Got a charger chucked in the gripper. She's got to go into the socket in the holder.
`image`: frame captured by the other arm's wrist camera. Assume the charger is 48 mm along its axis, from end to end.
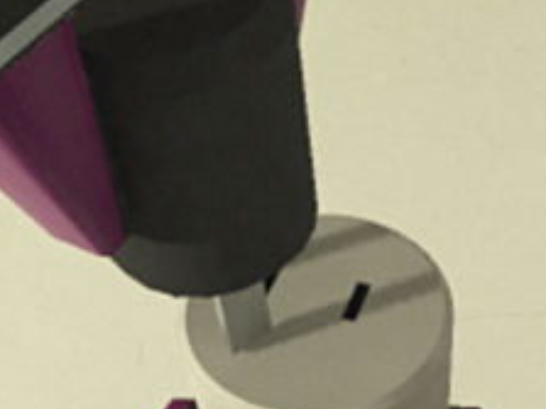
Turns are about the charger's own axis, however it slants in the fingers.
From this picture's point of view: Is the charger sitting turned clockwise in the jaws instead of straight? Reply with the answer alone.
yes
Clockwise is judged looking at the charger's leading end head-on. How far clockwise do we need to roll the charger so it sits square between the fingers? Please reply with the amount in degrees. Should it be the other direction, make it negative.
20
